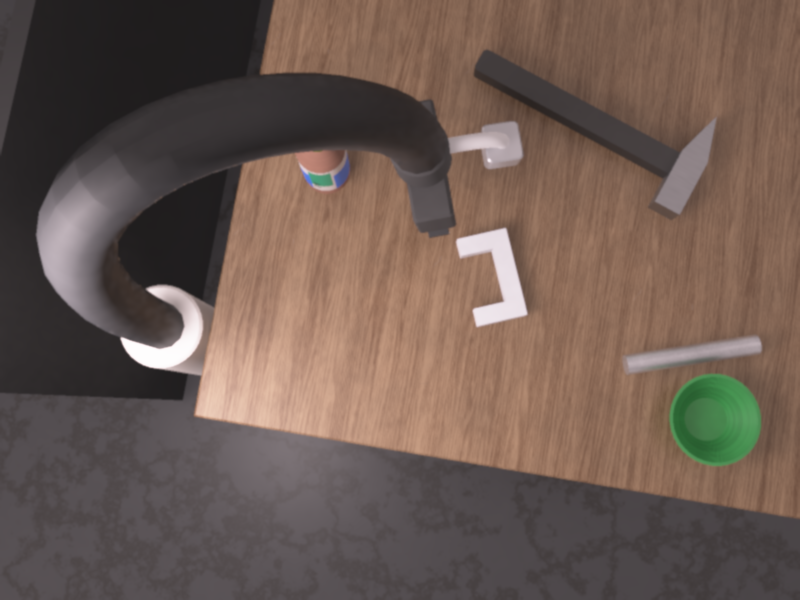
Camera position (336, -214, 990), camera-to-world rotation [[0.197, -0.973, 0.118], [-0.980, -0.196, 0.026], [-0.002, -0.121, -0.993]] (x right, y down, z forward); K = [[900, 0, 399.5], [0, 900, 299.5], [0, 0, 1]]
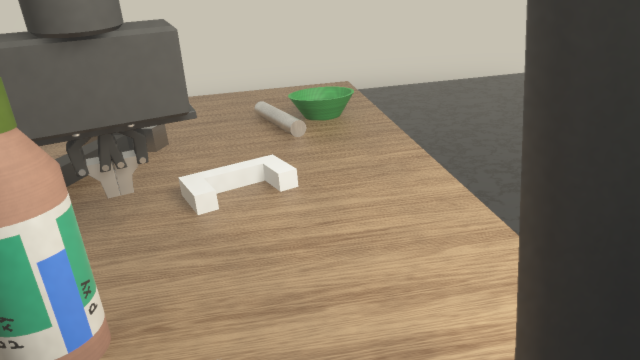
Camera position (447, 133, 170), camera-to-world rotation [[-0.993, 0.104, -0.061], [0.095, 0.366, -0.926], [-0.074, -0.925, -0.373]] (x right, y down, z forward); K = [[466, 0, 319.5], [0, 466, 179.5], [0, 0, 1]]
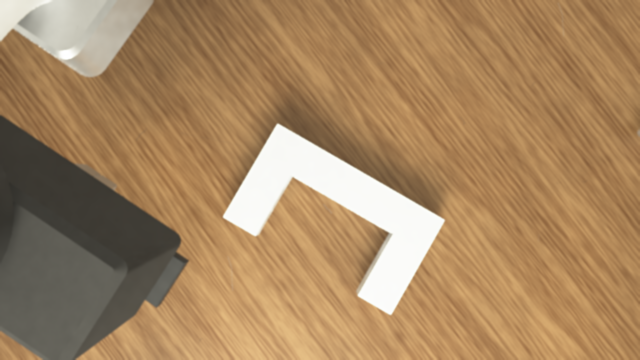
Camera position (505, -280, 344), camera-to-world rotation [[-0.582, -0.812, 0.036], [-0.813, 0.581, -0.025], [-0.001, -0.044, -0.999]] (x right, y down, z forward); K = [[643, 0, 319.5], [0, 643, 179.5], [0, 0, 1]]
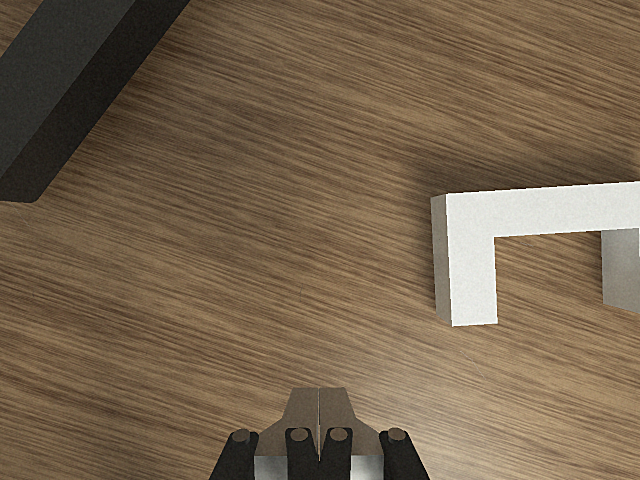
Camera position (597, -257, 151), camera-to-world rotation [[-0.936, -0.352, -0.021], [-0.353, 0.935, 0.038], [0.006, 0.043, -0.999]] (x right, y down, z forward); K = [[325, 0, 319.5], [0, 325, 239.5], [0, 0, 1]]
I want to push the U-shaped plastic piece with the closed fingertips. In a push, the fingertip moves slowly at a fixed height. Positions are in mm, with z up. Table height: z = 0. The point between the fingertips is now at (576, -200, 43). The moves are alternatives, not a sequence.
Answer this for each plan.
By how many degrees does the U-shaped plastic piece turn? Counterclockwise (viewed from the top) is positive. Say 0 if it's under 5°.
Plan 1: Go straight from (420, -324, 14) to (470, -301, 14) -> 0
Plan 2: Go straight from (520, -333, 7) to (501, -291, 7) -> 0
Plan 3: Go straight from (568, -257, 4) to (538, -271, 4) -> 0
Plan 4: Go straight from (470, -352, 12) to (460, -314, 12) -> -16
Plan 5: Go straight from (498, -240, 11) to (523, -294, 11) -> -16
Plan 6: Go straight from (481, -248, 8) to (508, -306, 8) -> 0
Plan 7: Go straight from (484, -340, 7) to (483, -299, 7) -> -14
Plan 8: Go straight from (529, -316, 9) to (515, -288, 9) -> 6
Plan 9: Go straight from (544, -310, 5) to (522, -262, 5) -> 36
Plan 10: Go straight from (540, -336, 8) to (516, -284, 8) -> 12
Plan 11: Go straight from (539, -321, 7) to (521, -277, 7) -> 24
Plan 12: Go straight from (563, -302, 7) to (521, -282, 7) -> 20
